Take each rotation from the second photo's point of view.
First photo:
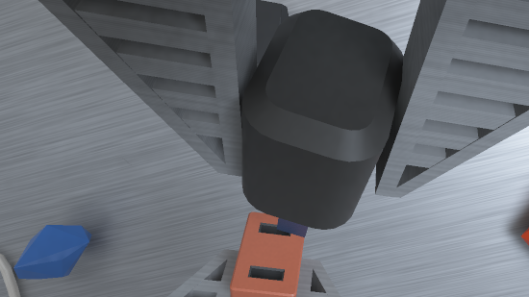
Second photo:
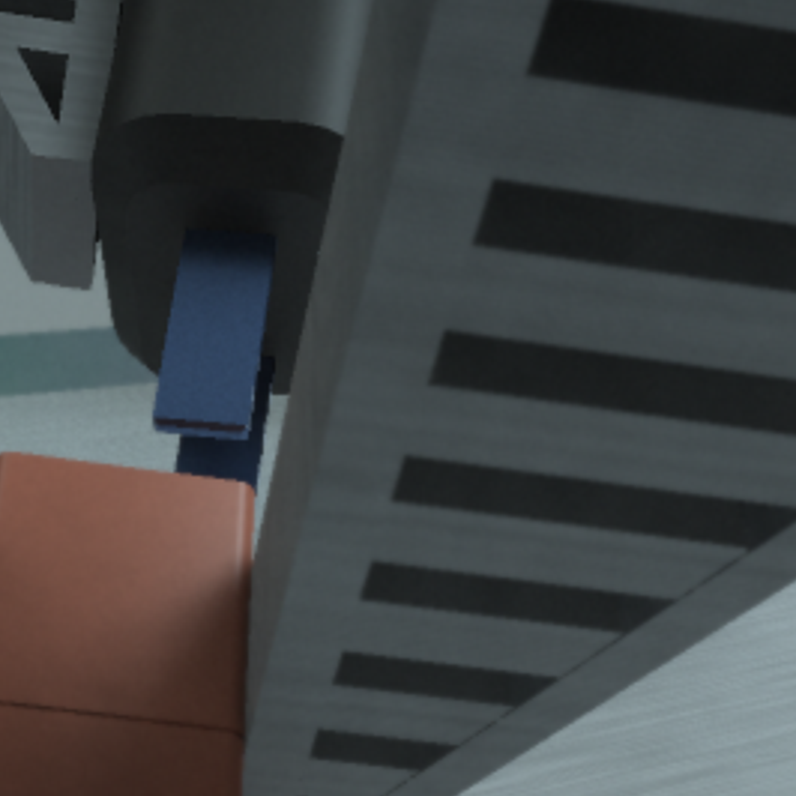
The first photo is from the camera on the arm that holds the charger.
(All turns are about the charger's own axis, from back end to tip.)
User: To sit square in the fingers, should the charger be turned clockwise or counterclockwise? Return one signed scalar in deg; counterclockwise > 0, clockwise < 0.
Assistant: -9
